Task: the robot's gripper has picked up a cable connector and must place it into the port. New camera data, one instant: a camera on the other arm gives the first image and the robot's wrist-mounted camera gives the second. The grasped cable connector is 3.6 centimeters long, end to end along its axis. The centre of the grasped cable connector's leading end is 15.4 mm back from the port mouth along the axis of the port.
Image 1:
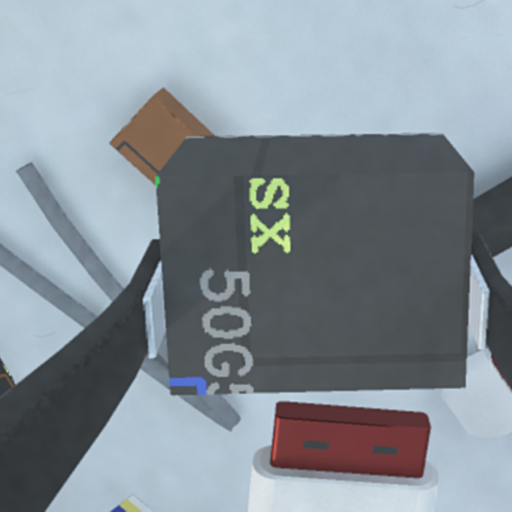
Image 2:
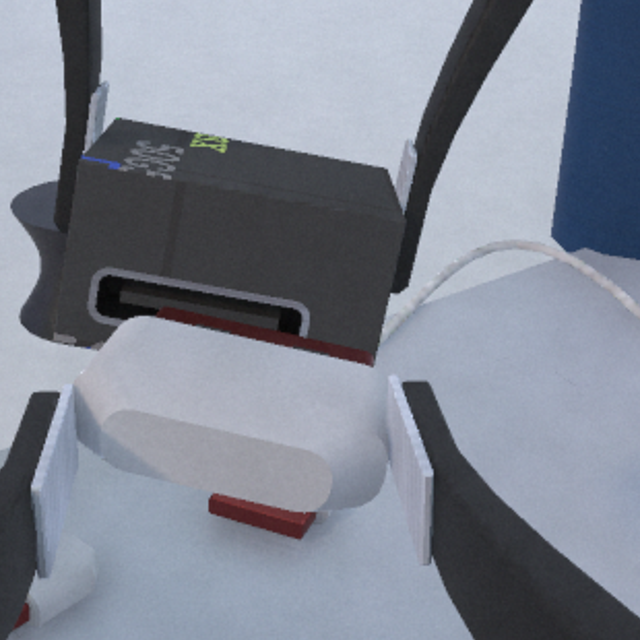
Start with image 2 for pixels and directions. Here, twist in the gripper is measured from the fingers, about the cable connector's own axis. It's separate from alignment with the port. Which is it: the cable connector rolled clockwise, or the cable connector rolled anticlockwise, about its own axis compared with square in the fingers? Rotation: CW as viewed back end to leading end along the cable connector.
Clockwise
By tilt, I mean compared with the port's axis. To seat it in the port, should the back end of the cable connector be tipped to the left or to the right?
right
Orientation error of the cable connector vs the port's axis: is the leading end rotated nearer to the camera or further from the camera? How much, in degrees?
0°
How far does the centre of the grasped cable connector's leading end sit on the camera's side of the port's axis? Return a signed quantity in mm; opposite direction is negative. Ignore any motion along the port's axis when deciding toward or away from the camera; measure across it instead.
1.9
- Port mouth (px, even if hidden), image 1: (301, 336)
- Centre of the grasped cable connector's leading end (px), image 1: (353, 414)
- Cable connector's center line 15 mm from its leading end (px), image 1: (344, 482)
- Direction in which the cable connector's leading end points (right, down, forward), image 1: [0.11, -0.97, -0.23]
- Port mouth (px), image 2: (199, 312)
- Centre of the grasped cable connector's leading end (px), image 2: (263, 348)
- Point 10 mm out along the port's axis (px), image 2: (193, 336)
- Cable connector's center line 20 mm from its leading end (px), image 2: (239, 404)
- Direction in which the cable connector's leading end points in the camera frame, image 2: [0.12, -0.25, 0.96]
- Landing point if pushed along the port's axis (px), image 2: (265, 310)
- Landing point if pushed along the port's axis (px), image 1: (353, 340)
